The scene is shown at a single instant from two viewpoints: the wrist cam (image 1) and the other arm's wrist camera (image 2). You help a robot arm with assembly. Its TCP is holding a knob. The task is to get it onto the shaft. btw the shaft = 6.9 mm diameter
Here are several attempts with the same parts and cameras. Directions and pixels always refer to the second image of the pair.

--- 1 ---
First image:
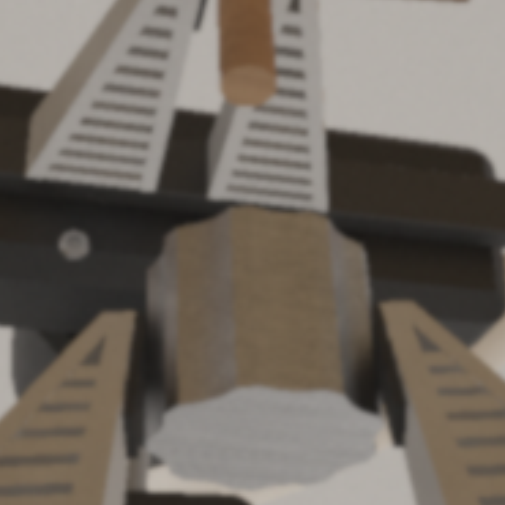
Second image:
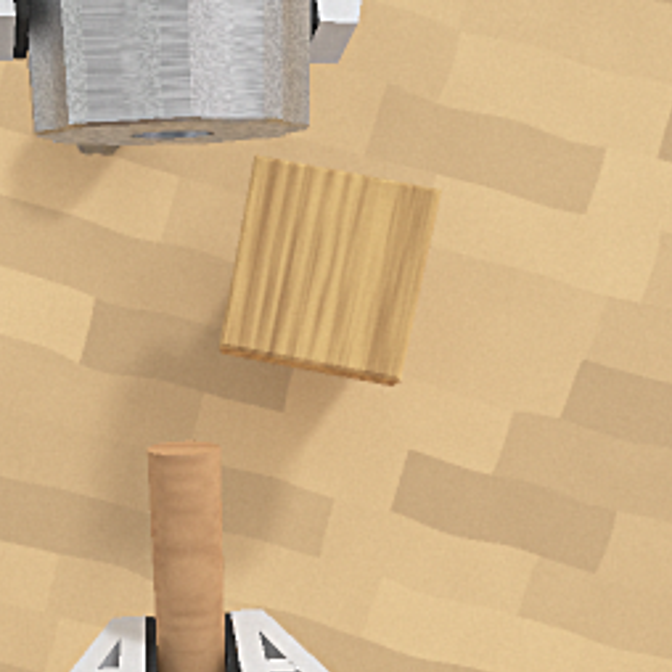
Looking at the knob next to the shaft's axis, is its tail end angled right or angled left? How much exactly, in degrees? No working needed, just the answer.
0 degrees

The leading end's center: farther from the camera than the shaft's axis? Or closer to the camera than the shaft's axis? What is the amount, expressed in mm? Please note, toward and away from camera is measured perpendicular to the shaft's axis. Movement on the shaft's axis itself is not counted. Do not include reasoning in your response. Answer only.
0.0 mm

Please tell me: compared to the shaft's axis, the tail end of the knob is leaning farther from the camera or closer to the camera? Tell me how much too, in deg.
0 degrees
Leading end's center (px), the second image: (172, 134)

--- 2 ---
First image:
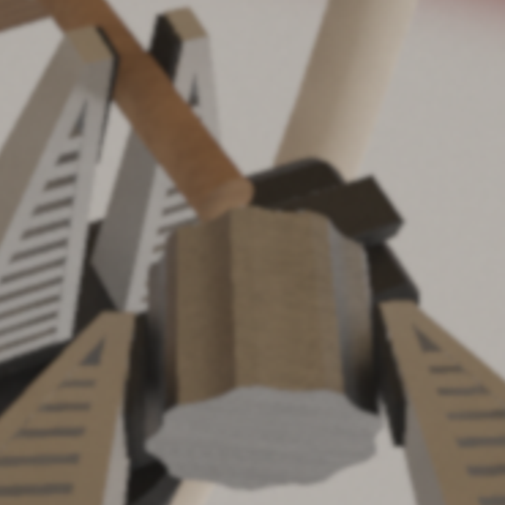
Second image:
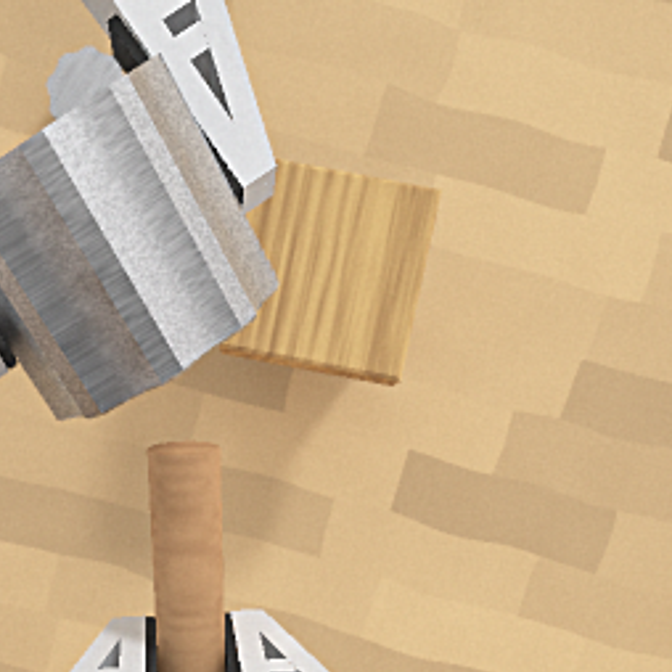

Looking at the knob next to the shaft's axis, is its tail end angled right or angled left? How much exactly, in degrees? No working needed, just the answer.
28 degrees left

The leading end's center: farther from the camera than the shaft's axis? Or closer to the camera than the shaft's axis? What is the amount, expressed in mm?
1.2 mm closer

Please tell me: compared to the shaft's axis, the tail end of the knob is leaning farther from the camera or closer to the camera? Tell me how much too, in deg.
8 degrees closer
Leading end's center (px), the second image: (165, 350)

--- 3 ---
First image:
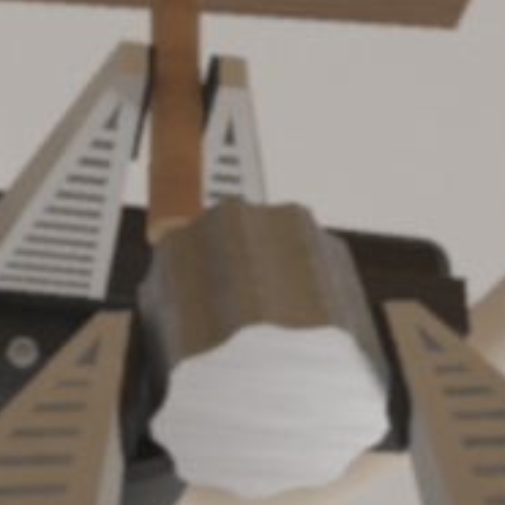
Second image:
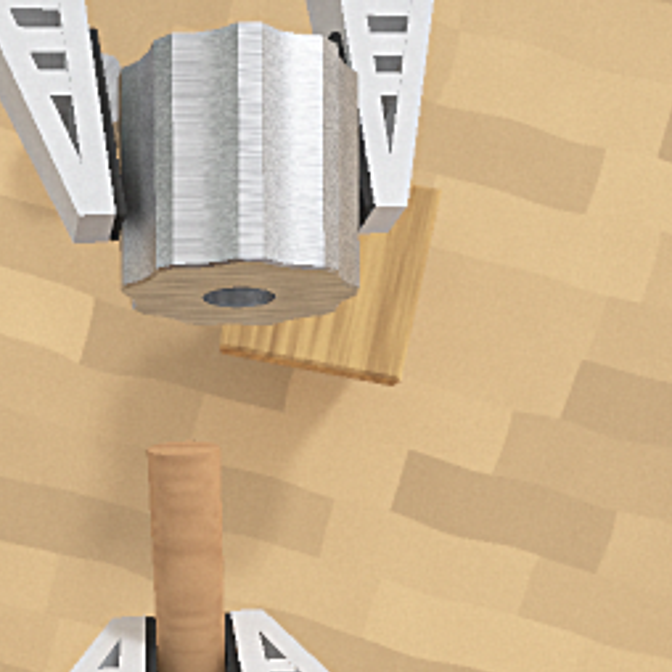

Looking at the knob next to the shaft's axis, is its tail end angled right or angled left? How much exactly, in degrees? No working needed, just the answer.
1 degree right

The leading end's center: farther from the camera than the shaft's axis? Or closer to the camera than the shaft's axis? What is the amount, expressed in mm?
9.6 mm farther

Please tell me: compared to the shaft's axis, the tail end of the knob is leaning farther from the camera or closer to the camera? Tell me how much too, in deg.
19 degrees farther
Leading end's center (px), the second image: (239, 297)

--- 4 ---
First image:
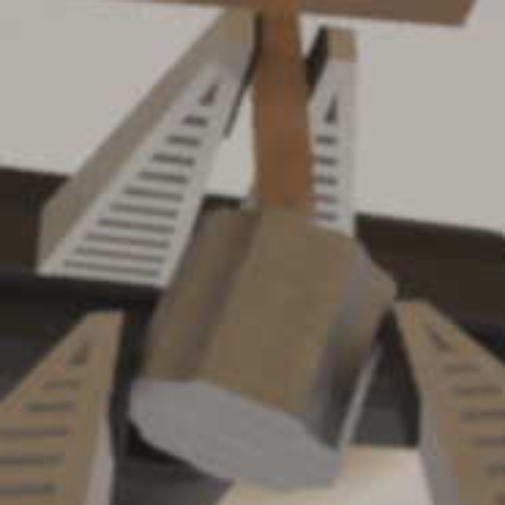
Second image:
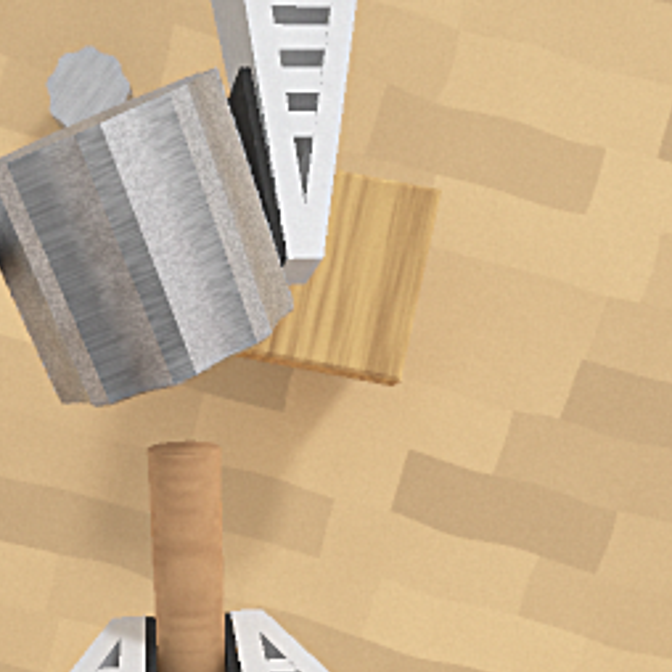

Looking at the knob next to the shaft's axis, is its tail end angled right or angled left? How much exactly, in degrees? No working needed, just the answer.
19 degrees left

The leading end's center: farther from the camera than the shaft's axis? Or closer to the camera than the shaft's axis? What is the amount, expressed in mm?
1.5 mm farther

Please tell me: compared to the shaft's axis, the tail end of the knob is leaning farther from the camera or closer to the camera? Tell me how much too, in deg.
8 degrees closer
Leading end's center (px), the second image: (175, 351)

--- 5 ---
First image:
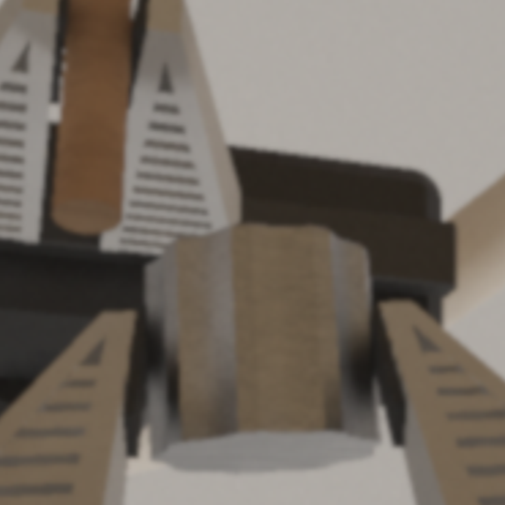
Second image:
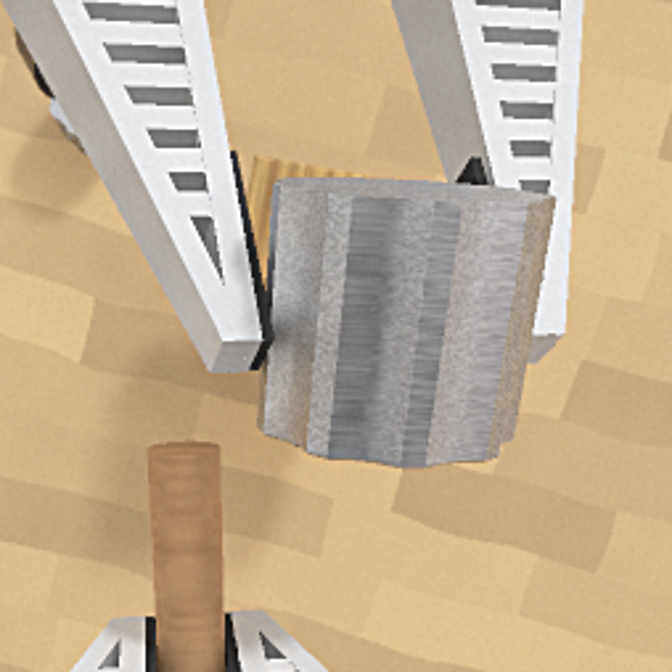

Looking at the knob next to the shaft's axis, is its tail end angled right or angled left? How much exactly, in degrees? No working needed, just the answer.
4 degrees right

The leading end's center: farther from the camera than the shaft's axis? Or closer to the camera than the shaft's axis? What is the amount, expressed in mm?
1.2 mm closer

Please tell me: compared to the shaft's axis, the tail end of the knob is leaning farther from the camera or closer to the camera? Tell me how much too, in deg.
6 degrees closer
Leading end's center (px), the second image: (381, 429)
